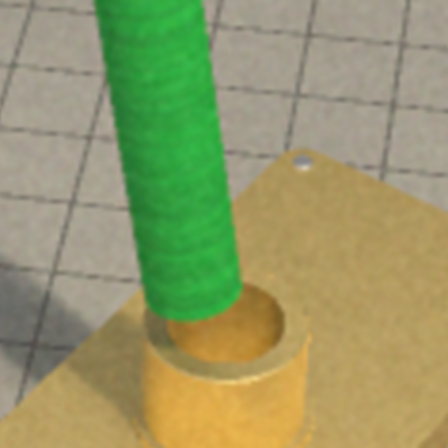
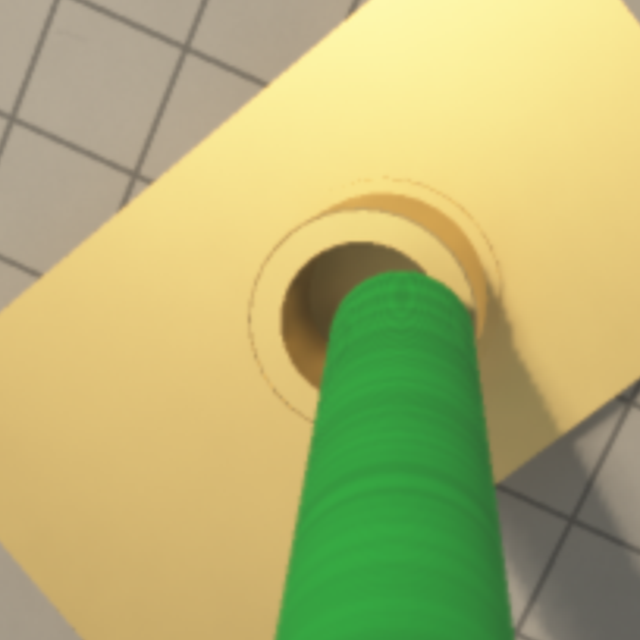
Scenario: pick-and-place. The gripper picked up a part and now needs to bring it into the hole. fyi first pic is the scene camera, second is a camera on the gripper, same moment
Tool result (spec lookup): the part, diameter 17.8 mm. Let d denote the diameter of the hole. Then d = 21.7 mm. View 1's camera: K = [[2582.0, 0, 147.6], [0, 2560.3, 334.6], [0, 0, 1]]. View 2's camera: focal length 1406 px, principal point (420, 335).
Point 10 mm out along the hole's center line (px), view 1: (227, 282)
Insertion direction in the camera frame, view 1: [0.00, 0.70, 0.72]

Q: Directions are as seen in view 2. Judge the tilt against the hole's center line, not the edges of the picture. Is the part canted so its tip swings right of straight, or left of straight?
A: Left

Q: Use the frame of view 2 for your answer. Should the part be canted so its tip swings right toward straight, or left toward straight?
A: Right
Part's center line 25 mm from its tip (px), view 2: (400, 413)
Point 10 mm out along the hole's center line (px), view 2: (351, 338)
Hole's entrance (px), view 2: (362, 324)
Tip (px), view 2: (402, 340)
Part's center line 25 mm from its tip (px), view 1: (175, 179)
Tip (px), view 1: (193, 289)
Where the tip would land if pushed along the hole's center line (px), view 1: (192, 326)
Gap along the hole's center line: 9.5 mm

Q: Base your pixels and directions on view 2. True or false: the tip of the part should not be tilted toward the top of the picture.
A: True

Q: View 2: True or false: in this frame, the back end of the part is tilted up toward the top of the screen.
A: False
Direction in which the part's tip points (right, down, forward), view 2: [0.00, -0.31, 0.95]
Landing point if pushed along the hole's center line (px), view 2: (410, 326)

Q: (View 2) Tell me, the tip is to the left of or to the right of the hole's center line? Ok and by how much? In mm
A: 6.3 mm right

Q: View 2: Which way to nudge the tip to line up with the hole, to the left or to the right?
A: Left

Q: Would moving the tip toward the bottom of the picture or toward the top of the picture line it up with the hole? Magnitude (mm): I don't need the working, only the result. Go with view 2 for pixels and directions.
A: 0.3 mm up
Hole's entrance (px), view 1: (225, 321)

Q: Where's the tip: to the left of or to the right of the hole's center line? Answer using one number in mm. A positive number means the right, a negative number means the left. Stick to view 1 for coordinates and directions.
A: -6.1

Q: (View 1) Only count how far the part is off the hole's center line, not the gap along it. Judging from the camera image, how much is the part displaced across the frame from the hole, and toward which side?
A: 6.1 mm toward the left
